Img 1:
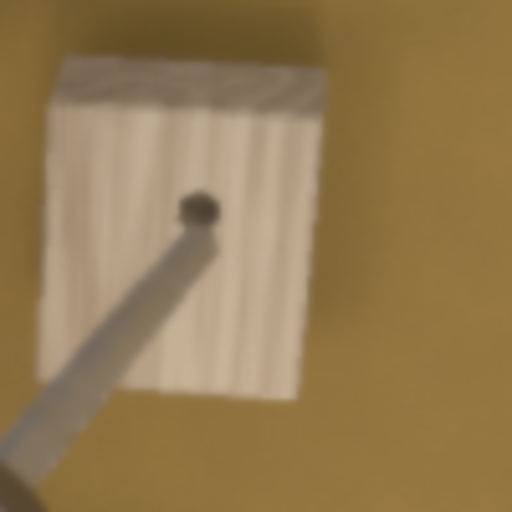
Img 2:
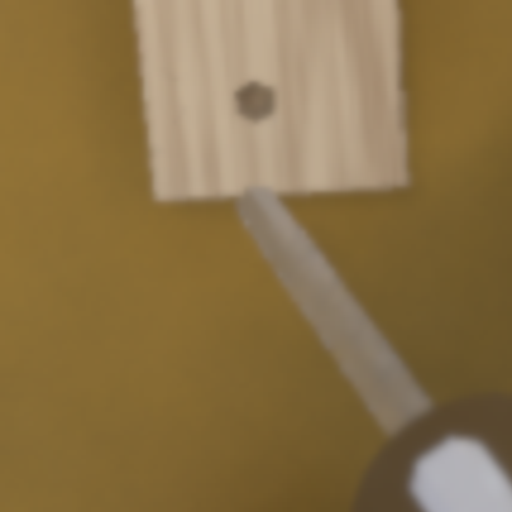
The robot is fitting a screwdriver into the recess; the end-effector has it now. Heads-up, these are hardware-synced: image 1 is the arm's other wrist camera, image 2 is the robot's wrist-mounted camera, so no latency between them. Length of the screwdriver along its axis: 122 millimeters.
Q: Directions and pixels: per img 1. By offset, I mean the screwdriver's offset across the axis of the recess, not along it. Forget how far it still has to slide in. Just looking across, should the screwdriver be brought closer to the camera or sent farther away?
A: farther away
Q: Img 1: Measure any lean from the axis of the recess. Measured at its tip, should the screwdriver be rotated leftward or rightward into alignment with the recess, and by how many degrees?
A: Leftward, 11°
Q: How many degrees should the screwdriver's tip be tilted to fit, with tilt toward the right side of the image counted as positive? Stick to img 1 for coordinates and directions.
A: -11°
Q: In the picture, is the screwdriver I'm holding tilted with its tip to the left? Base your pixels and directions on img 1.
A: No
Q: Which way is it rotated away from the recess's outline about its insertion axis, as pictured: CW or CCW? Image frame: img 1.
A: CCW
